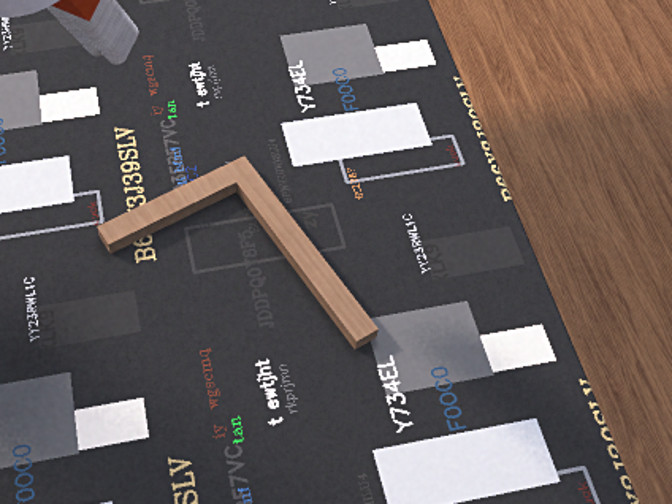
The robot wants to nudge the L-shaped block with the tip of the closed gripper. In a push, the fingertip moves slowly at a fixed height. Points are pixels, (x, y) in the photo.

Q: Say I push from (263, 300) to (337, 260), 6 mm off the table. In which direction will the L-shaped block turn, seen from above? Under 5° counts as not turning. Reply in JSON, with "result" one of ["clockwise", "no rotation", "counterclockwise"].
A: {"result": "counterclockwise"}
